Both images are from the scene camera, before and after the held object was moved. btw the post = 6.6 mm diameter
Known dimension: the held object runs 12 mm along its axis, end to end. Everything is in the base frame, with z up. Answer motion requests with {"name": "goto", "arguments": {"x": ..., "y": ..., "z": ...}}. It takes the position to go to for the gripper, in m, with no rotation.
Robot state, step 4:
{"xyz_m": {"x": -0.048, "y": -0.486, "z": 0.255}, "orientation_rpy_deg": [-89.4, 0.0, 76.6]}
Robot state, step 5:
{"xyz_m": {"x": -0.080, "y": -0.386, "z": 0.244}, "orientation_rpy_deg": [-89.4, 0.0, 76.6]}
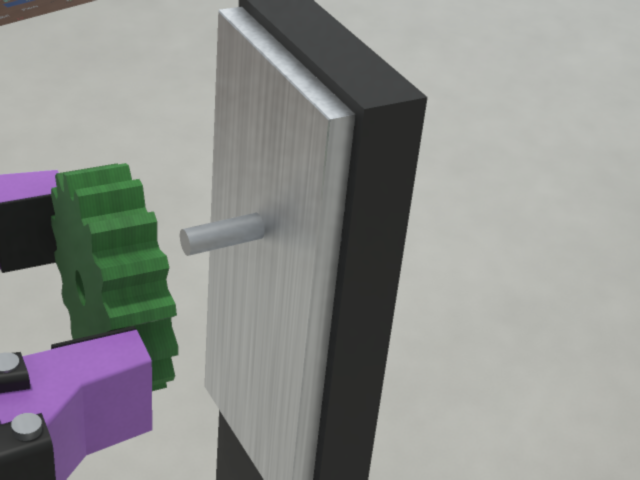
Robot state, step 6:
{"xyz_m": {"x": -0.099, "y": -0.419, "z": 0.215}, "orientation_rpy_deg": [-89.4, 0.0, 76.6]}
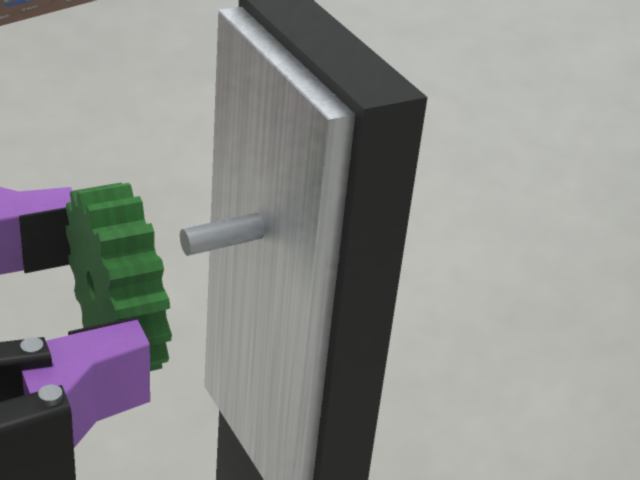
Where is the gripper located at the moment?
{"x": -0.099, "y": -0.419, "z": 0.215}
